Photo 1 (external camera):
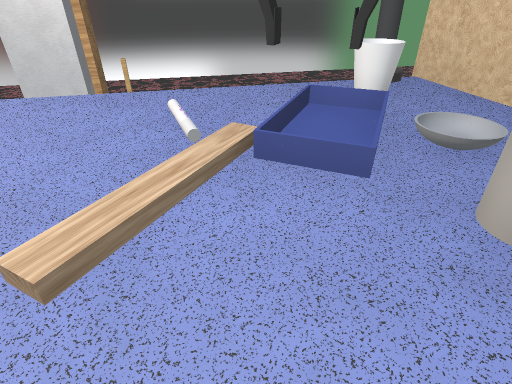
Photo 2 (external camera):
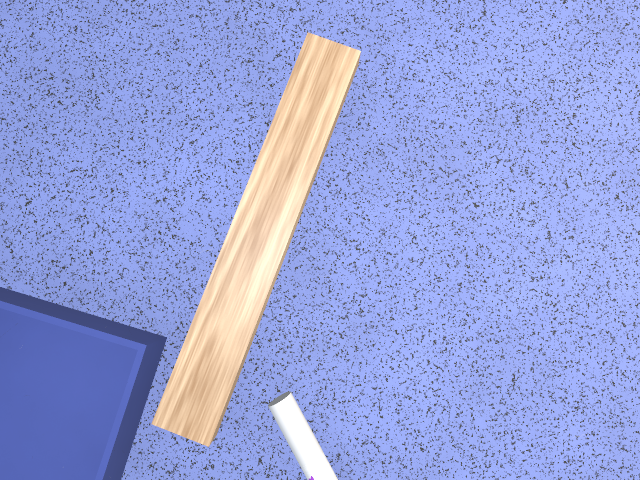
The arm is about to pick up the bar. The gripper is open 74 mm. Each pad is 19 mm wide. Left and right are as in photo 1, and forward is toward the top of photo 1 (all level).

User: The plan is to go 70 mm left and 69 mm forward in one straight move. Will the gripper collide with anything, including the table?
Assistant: No.
